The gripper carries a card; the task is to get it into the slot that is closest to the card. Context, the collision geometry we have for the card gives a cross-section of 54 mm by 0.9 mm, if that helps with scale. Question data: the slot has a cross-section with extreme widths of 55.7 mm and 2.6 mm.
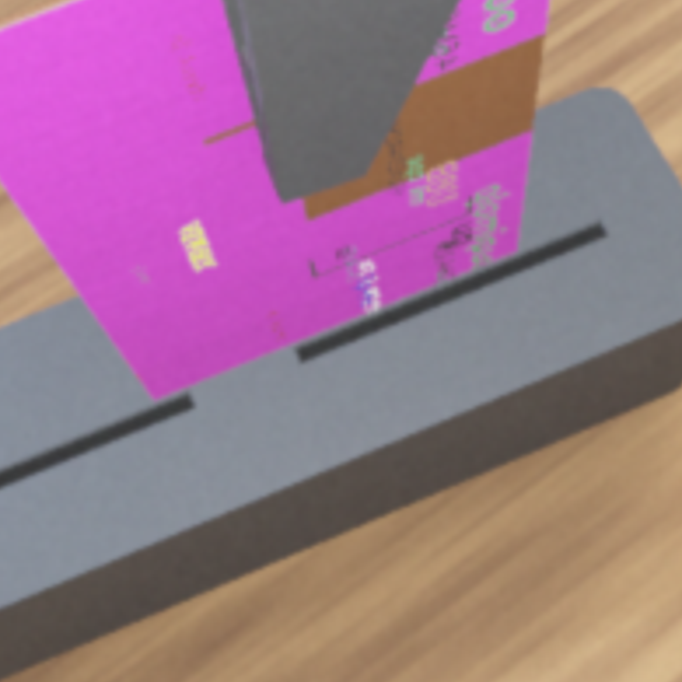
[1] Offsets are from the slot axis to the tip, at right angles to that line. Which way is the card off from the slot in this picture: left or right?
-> left

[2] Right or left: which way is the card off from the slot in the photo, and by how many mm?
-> Left, 17.9 mm

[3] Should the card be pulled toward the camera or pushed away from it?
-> pushed
